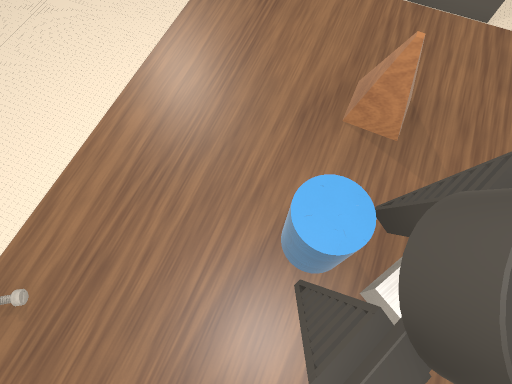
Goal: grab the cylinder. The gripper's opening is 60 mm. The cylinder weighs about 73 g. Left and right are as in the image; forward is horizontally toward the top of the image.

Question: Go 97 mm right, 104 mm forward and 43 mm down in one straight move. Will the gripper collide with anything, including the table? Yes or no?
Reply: Yes
